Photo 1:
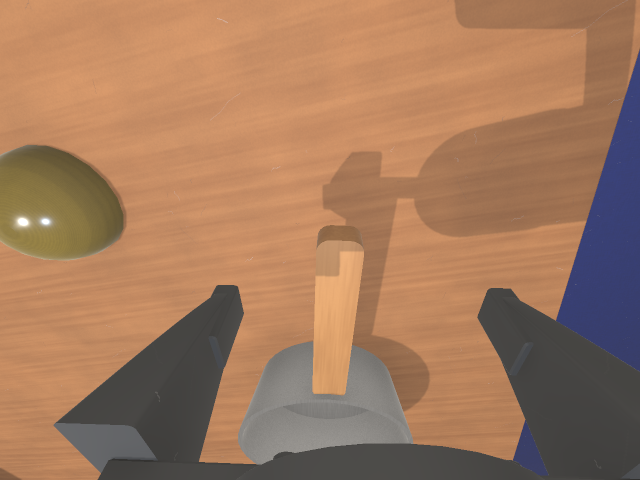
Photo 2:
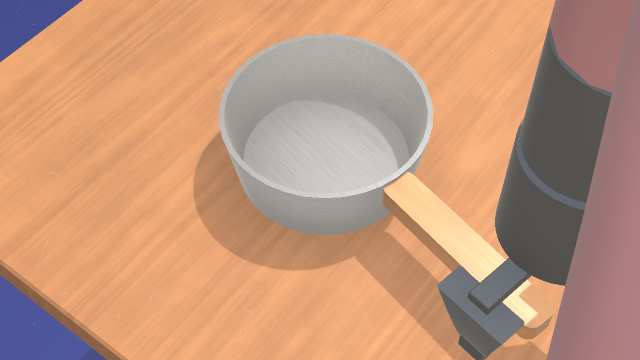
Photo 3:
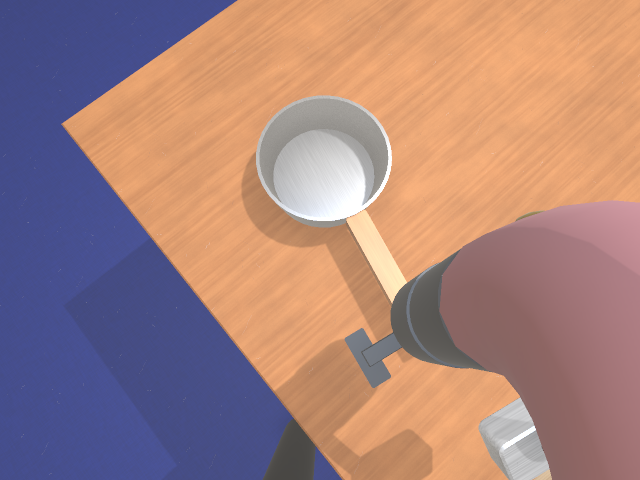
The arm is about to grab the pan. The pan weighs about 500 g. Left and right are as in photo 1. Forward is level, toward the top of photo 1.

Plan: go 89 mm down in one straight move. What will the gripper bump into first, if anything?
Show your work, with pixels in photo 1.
Path of the gripper's tip: (359, 301) to (348, 201)
Height above the table: 79 mm to -10 mm
After 80 mm, a finger hits the table at (438, 197).
Answer: The table
